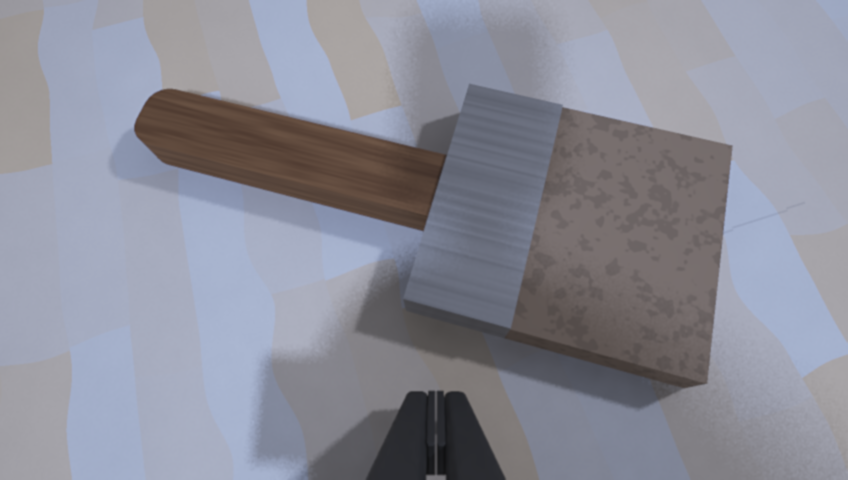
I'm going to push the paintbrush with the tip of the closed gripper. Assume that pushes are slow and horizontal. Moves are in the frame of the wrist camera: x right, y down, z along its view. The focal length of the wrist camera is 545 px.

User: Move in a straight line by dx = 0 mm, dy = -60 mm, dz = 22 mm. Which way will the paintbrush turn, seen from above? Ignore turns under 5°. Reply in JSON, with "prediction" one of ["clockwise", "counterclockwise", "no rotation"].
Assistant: {"prediction": "clockwise"}
